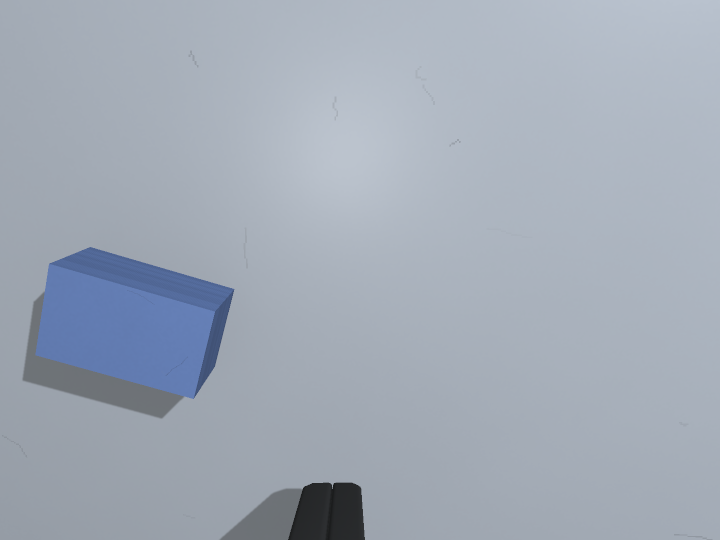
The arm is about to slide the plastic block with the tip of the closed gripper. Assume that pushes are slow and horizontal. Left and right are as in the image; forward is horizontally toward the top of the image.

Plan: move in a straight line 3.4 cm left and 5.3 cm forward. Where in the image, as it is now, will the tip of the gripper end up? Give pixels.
(164, 272)

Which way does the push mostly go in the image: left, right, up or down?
up

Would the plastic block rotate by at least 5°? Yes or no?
Yes

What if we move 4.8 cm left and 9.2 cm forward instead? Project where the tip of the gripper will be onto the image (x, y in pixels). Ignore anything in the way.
(70, 70)

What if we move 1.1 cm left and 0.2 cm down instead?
(286, 483)
